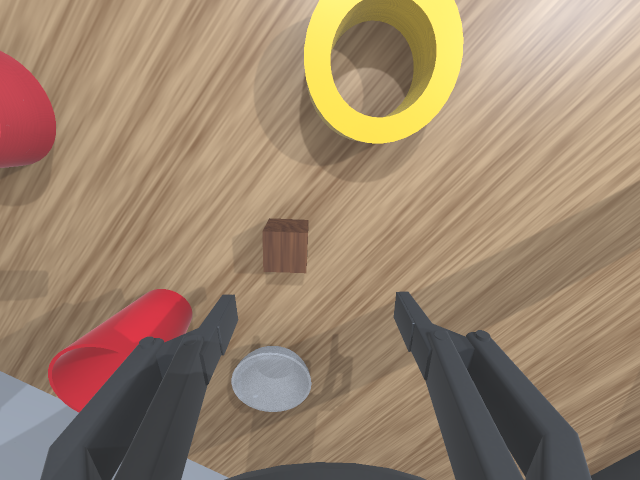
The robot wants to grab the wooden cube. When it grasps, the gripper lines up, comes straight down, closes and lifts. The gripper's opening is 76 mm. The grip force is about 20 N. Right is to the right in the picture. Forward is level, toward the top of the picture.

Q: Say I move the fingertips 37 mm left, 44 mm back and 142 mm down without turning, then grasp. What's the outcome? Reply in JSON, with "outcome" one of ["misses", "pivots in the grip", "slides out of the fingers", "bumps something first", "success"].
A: {"outcome": "success"}
